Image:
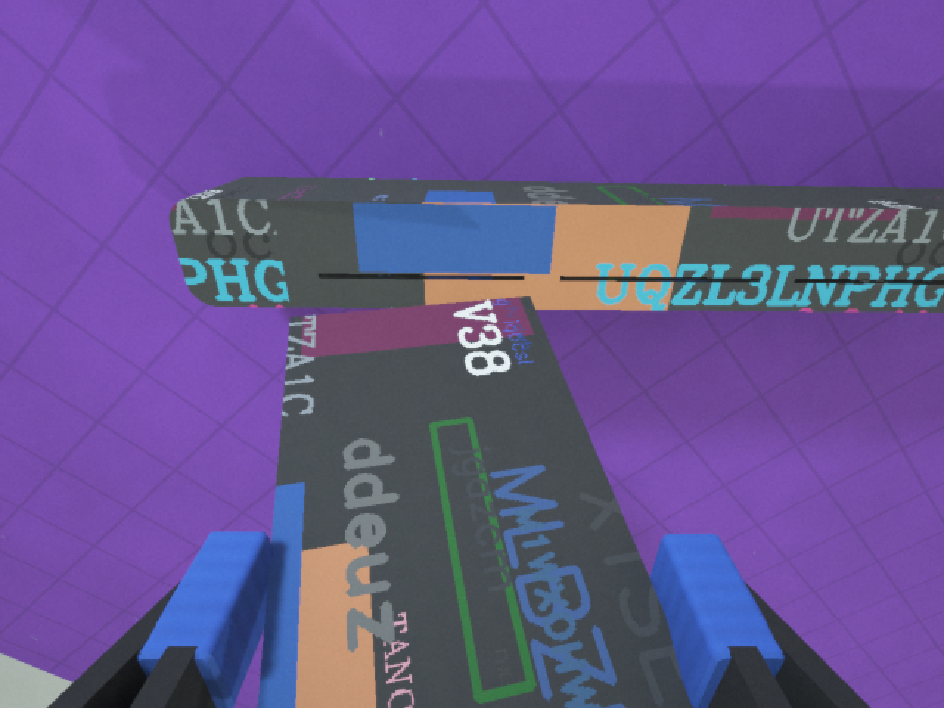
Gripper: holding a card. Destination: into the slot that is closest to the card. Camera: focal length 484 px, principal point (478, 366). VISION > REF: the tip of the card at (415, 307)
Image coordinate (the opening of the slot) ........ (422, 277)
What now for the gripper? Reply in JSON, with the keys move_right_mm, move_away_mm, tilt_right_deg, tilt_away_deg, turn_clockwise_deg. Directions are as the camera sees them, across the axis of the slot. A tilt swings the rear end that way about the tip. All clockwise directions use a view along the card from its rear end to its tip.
{"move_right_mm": 0.0, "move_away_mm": 0.1, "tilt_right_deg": -15, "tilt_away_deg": -16, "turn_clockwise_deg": 0}
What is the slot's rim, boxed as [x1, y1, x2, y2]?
[321, 273, 520, 280]
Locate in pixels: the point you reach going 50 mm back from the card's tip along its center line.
(451, 511)
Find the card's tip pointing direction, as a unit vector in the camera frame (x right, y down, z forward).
[-0.20, -0.73, 0.65]
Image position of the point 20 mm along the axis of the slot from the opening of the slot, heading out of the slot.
(415, 305)
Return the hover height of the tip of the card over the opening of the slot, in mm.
21.1 mm
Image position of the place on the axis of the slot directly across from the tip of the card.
(415, 307)
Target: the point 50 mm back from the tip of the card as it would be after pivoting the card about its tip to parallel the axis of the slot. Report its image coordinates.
(383, 446)
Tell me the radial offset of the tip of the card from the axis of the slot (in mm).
0.1 mm
